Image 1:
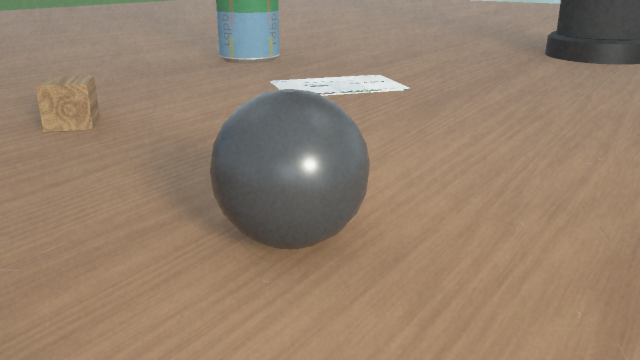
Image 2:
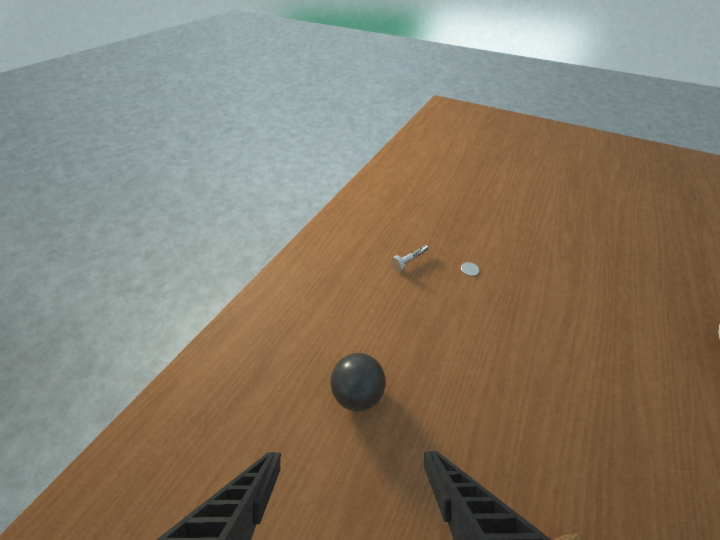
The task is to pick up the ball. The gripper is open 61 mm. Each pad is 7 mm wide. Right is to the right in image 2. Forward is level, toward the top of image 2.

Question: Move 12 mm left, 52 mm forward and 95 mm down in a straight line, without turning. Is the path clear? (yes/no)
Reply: yes
